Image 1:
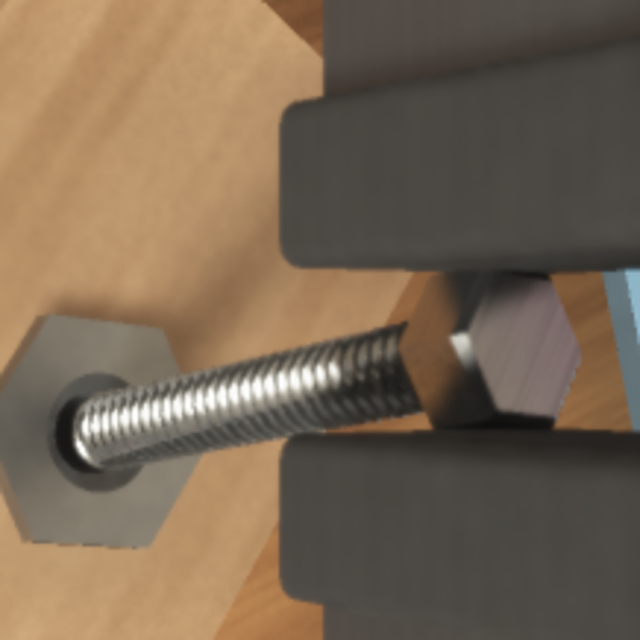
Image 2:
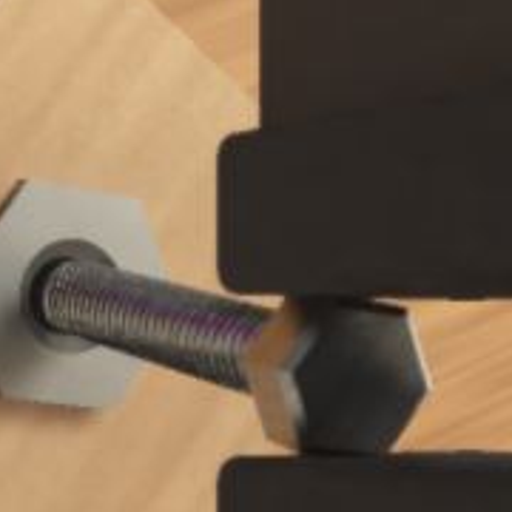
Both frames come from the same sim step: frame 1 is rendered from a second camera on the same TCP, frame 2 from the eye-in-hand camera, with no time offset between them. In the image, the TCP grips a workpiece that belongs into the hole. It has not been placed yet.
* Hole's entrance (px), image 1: (100, 432)
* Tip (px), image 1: (103, 432)
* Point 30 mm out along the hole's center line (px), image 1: (489, 413)
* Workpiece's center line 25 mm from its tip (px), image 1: (440, 362)
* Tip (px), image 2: (75, 296)
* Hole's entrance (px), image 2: (72, 296)
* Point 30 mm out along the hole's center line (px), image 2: (403, 313)
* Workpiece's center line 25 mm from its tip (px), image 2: (301, 364)
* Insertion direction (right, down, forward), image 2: [-0.48, -0.06, 0.87]
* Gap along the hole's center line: 0.3 mm
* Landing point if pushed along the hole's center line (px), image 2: (72, 296)
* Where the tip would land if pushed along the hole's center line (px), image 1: (100, 432)
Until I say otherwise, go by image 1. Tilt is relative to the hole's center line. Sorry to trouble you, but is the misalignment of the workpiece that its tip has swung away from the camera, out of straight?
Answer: No
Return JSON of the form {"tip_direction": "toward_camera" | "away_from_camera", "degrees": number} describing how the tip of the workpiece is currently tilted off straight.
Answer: {"tip_direction": "toward_camera", "degrees": 4}
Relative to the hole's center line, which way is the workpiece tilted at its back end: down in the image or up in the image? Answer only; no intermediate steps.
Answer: Up
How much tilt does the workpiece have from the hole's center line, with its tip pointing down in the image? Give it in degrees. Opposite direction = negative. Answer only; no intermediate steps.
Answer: 5
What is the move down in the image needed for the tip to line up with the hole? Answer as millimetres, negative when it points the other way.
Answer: 0.0
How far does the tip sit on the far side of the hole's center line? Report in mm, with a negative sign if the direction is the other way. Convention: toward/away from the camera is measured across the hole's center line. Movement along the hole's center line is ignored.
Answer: 0.0
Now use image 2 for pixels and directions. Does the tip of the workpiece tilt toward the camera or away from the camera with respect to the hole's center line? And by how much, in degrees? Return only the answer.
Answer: Away, 4°
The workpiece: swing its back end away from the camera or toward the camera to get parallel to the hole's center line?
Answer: Away
